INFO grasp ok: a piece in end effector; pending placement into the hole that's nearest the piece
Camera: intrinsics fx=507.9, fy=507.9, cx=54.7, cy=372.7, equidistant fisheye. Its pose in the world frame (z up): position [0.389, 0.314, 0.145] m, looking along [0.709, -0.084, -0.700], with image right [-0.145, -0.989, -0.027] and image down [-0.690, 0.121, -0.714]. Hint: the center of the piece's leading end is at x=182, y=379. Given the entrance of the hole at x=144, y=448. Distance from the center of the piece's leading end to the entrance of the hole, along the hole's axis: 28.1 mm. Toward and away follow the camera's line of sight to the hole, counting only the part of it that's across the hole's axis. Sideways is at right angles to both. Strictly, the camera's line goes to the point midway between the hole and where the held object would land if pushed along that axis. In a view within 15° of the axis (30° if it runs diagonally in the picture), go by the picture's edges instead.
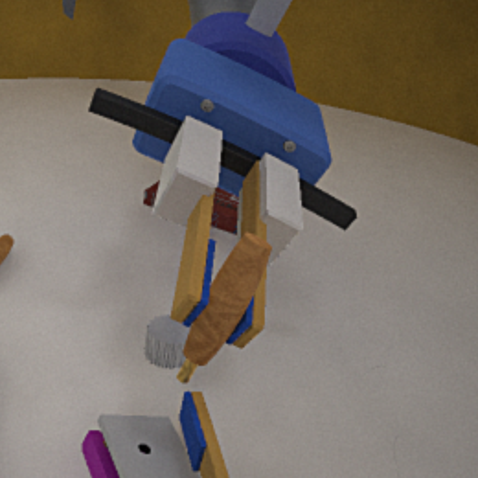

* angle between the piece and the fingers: 67 degrees
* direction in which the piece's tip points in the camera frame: [-0.29, 0.74, 0.61]
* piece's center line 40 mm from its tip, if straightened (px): x=248, y=265
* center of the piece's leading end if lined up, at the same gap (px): x=184, y=386
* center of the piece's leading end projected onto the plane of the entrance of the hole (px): x=143, y=441
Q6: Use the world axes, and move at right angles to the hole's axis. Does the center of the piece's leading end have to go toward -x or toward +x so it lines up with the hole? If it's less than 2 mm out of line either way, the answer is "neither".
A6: -x
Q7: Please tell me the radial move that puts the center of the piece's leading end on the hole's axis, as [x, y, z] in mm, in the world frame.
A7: [-3.2, 0.3, 0.2]
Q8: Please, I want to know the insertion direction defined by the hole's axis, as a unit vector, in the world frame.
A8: [-0.03, 0.35, -0.94]
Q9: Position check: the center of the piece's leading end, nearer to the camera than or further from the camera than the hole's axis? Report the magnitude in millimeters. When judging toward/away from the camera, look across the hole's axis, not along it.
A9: further, 2.7 mm
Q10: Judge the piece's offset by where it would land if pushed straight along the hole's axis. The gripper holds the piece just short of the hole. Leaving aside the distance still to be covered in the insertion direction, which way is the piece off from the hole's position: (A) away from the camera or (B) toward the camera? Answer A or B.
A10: A
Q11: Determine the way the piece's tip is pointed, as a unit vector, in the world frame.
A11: [-0.03, 0.32, -0.95]
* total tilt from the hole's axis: 2 degrees
